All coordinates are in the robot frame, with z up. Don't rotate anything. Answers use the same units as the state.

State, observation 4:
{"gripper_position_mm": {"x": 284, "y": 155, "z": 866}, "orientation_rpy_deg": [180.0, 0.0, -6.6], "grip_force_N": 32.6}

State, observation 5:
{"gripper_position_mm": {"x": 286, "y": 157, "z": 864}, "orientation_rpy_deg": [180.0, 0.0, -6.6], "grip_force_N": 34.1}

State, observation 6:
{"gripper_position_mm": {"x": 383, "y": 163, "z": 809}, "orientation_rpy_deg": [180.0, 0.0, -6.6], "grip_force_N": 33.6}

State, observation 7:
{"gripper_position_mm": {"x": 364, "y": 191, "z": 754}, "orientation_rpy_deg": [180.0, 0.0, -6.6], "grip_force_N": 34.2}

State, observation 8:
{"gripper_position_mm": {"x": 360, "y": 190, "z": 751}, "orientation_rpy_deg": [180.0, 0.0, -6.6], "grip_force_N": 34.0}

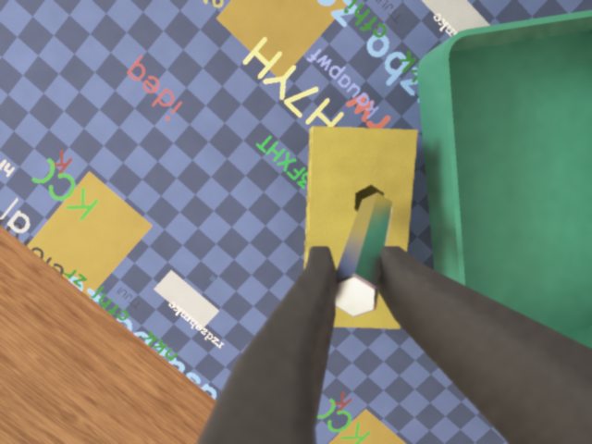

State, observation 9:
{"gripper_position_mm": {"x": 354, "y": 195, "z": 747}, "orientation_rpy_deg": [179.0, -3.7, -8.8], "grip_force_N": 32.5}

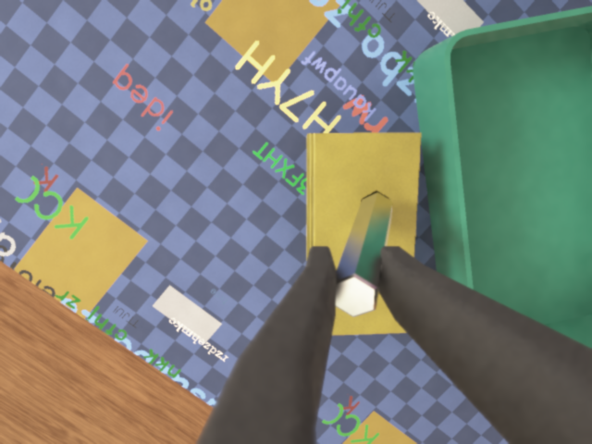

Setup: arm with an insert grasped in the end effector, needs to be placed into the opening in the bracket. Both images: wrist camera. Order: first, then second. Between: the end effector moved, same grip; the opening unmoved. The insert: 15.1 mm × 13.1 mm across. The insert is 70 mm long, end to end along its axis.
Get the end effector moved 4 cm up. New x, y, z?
{"x": 354, "y": 195, "z": 787}
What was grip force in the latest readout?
32.5 N
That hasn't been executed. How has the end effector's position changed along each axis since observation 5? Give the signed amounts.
{"x": 68, "y": 38, "z": -117}
